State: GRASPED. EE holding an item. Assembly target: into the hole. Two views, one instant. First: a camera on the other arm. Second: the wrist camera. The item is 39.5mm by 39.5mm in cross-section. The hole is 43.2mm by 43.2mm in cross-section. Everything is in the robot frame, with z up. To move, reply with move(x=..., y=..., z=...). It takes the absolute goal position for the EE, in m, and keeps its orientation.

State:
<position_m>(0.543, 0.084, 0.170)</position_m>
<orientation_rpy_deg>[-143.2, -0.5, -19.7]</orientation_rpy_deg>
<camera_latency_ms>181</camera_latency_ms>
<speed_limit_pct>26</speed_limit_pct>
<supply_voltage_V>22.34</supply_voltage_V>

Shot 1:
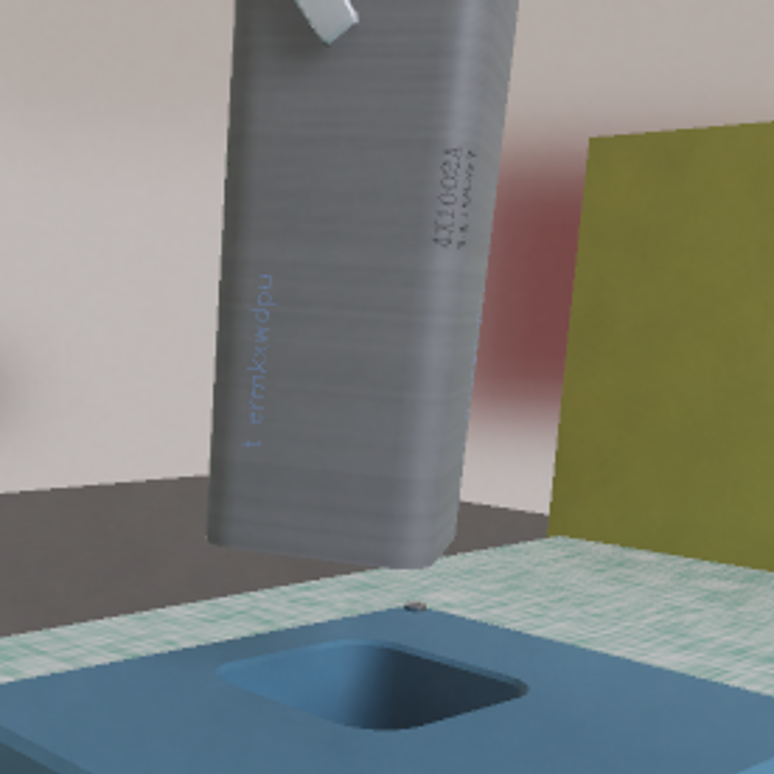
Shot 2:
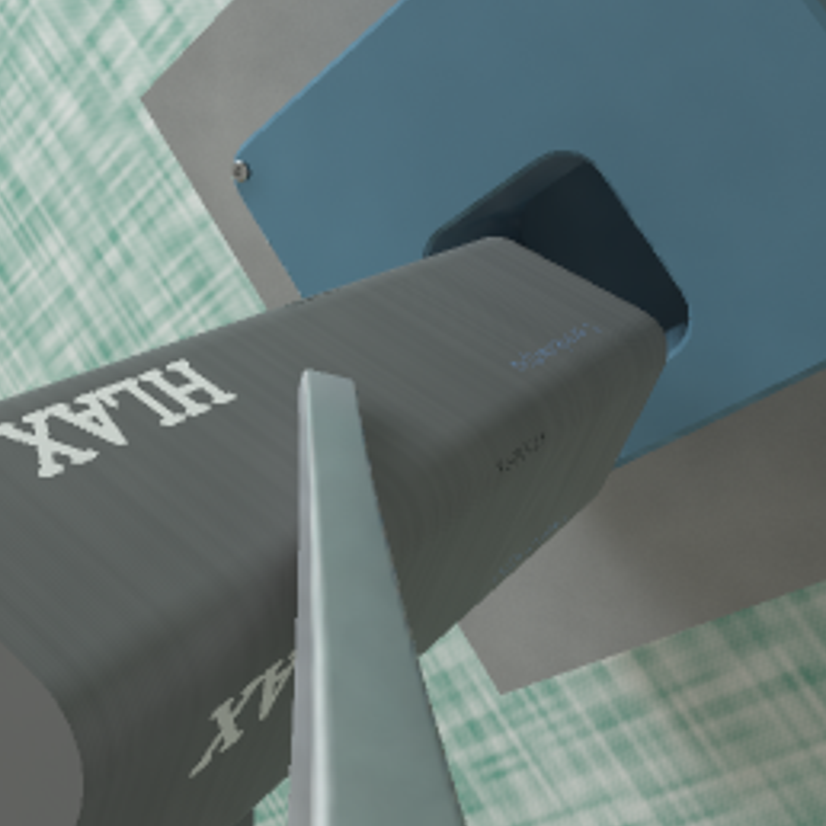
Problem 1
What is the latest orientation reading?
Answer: [-143.2, -0.5, -19.7]
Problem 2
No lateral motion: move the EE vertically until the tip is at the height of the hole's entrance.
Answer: move(x=0.543, y=0.084, z=0.146)
